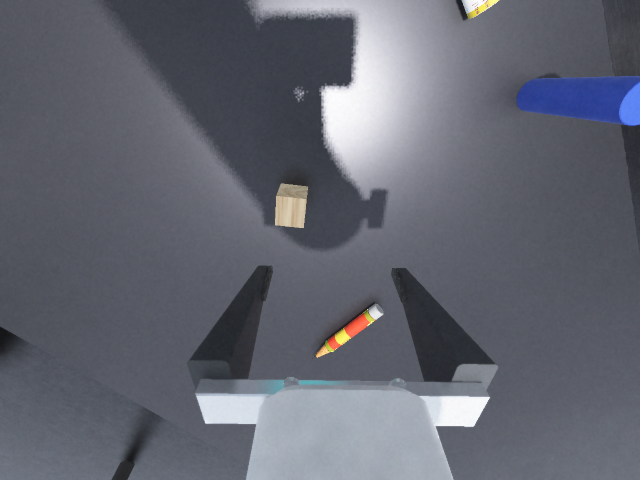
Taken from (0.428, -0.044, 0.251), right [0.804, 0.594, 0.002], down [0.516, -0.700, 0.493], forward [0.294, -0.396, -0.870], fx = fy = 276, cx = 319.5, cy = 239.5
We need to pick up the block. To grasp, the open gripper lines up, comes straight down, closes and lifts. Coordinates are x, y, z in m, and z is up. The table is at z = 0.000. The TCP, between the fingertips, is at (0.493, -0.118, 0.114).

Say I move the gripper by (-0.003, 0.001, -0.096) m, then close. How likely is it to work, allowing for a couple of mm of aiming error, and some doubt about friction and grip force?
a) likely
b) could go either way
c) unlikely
c
